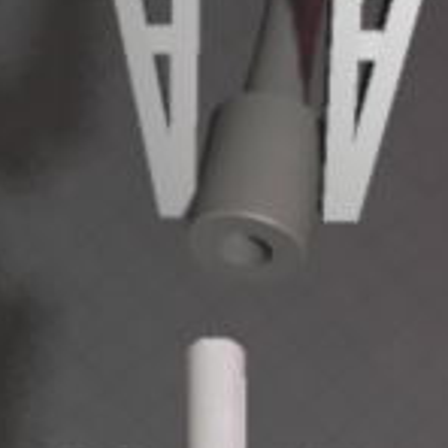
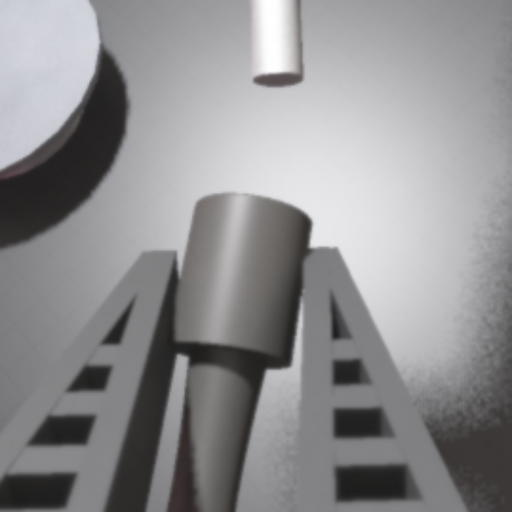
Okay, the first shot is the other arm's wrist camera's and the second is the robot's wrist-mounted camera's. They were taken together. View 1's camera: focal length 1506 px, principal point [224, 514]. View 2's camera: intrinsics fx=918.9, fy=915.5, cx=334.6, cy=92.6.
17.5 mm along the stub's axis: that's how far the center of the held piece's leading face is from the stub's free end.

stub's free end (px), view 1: [214, 356]
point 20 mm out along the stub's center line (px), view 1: [214, 227]
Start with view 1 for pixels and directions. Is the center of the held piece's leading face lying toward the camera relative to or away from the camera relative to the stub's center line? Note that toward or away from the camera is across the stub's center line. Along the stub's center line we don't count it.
away
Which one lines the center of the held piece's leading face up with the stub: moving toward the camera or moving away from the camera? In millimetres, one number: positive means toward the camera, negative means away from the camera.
1.3
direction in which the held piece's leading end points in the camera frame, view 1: [-0.18, 0.91, -0.38]
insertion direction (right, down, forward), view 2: [-0.05, -0.96, 0.29]
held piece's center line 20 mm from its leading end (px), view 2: [226, 372]
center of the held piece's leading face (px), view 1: [244, 250]
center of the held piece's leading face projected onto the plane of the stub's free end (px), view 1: [246, 363]
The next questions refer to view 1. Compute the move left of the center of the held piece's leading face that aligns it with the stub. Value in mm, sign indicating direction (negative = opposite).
3.7
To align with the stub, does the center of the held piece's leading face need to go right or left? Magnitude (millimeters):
left, 3.7 mm
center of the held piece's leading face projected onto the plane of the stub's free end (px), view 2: [251, 83]
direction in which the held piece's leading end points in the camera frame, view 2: [0.13, -0.89, 0.43]
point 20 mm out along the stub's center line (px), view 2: [283, 229]
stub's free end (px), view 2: [278, 79]
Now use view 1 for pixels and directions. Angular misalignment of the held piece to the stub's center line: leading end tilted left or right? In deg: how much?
left, 11°
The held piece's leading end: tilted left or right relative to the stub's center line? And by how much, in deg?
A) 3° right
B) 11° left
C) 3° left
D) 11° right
B
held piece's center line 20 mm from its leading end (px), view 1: [271, 119]
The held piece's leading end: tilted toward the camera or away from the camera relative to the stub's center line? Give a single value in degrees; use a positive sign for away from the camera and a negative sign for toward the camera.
9
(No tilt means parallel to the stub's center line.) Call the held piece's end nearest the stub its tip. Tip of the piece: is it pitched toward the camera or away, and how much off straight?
Away, 9°
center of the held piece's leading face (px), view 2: [254, 213]
